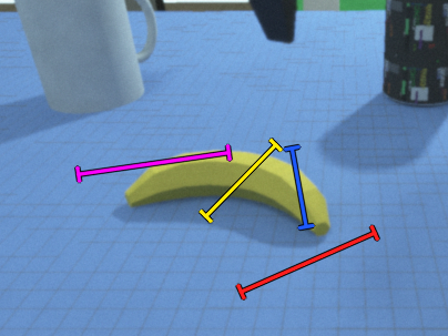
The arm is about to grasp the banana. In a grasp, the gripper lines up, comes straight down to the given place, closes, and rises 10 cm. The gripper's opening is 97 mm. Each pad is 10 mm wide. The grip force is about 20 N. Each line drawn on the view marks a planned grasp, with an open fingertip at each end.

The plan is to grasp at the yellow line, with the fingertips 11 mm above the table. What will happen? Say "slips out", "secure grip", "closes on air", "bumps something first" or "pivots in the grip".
secure grip
